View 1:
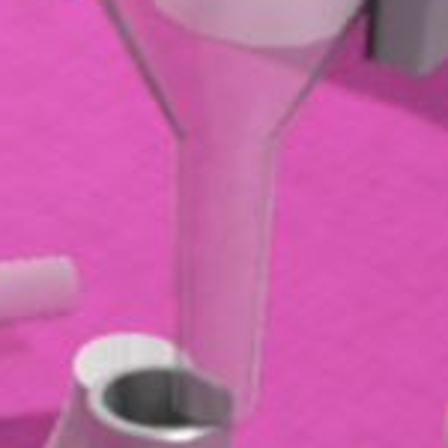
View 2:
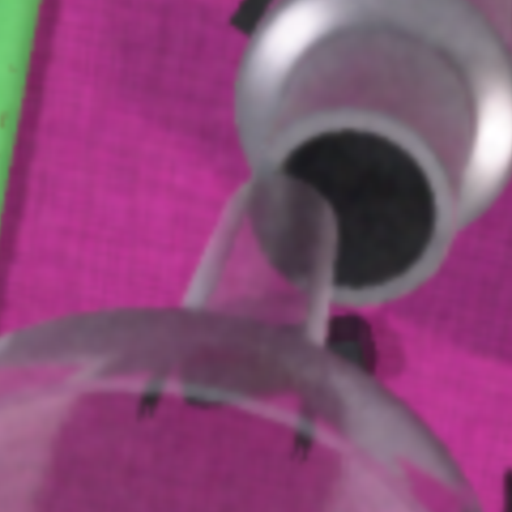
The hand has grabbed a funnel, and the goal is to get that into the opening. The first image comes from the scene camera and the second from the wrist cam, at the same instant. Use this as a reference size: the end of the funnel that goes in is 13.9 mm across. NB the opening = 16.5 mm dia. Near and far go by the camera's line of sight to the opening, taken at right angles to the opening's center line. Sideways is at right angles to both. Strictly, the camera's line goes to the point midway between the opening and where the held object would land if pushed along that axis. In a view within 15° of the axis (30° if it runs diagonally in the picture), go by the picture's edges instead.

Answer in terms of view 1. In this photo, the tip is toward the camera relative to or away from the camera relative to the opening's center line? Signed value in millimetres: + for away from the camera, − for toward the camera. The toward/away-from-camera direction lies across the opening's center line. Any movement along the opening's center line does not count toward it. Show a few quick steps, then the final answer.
View 1: tip at [213, 403], opening at [161, 398]
View 2: tip at [279, 229], opening at [351, 210]
Let g be the gap along the axis, d the offset away from view 1's camera, and s the offset to the right in view 1
s ≈ 7.2 mm
In view 1 it looks -0.4 mm out along the axis: 0.87 g + 0.5 d = -0.4
In view 2 it looks -6.2 mm across the axis (right is positive): 0.68 d - 0.73 s = -6.2
Solving: g = 0.3 mm, d = -1.4 mm
Answer: -1.4
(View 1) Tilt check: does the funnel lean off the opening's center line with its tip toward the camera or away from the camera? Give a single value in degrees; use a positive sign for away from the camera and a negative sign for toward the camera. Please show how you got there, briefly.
If it were straight, the funnel would be seen about 60° from end-on
It's seen about 63° from end-on
Its tail end leans 63 - 60 = 3° away from the camera, so its tip points toward the camera
Answer: -3
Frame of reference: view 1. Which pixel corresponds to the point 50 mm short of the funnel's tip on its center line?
[229, 63]
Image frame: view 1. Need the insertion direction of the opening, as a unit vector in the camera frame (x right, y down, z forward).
[-0.06, 0.88, 0.46]
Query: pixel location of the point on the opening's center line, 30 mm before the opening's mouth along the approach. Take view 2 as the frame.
[316, 331]
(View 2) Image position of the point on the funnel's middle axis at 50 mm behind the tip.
[209, 483]
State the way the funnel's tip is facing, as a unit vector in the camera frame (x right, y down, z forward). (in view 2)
[-0.02, -0.46, 0.89]
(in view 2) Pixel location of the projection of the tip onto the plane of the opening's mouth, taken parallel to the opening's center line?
[279, 227]
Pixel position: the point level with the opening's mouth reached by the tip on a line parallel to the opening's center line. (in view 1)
[213, 406]
